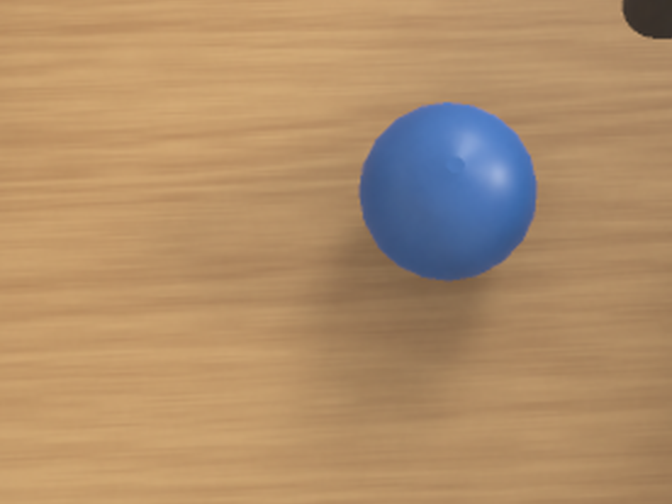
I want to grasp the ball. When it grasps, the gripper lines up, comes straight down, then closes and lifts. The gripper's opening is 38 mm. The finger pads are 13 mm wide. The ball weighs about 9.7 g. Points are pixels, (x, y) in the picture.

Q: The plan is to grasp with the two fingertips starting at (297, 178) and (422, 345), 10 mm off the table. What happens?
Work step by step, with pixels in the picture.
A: Way in: clear.
The fingers overlap it by 14 mm from their tips.
They only catch its edge, so the first finger pushes it aside.
Answer: A finger catches its edge, and pushes it aside.
